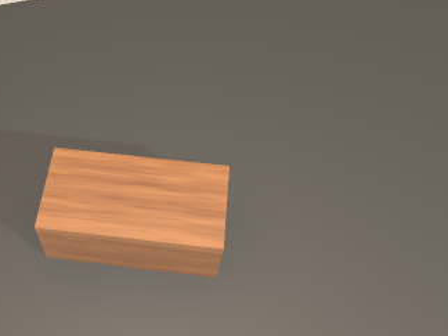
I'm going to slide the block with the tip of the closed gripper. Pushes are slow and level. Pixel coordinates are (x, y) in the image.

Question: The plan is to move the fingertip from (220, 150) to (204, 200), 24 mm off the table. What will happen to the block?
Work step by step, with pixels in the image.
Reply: In the image, it goes mostly down.
The center of mass is at (135, 213). Projected to the push's height, it's at (135, 207).
The push's line passes right of the center of mass.
Pushing down, right of the center of mass, turns it clockwise.
Answer: It slides, and turns clockwise by about 20° (seen from above).
